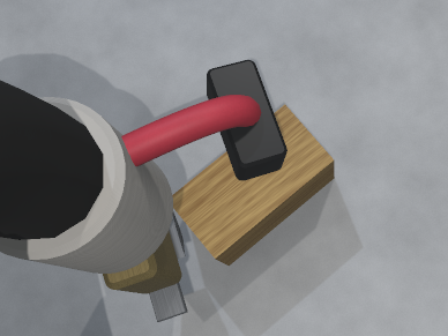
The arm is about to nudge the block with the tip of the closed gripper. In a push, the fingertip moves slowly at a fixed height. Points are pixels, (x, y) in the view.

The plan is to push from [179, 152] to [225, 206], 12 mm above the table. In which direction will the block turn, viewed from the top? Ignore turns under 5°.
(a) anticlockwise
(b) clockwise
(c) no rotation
a
